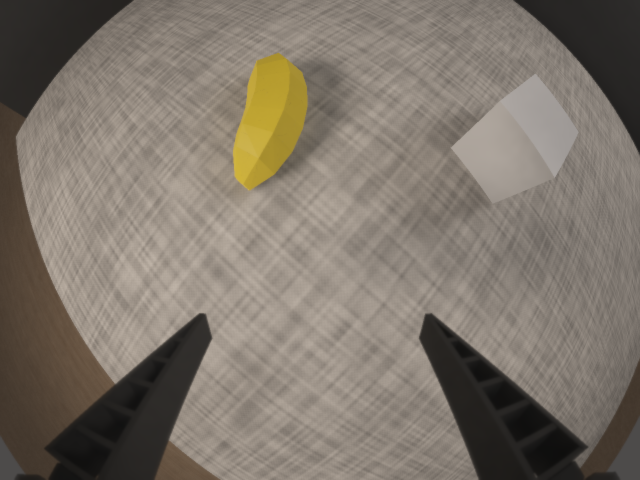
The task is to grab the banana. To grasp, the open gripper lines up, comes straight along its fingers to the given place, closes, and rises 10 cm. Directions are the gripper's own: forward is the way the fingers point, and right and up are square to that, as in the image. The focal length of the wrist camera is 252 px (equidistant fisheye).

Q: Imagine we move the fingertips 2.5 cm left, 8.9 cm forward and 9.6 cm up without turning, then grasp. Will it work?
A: Yes.

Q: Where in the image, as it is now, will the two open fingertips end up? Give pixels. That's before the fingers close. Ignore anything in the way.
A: [218, 97] and [335, 90]
